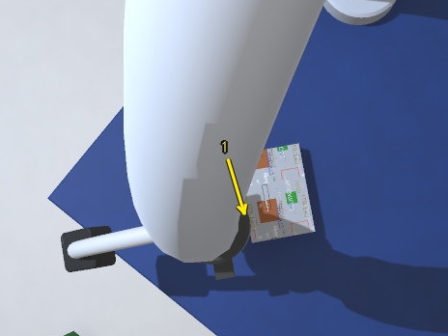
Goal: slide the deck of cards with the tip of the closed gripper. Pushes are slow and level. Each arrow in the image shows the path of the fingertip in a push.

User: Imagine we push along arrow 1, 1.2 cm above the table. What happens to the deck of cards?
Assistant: It slides along with almost no turn.
